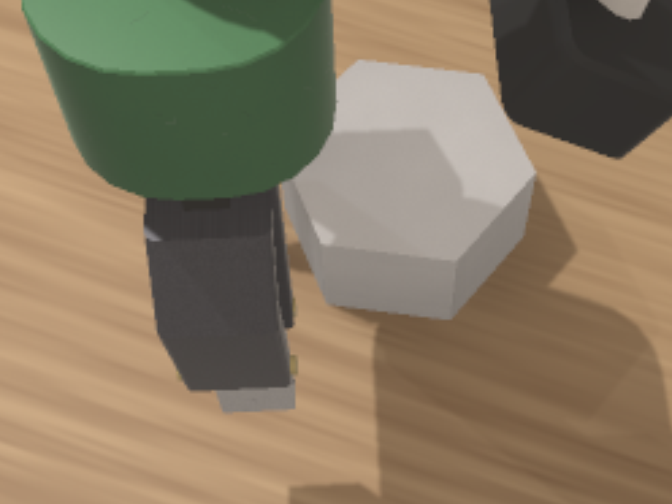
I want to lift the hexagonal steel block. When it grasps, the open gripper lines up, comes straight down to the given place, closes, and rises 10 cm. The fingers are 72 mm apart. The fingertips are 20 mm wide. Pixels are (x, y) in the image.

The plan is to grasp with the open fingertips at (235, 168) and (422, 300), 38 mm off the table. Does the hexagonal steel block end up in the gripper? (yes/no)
no
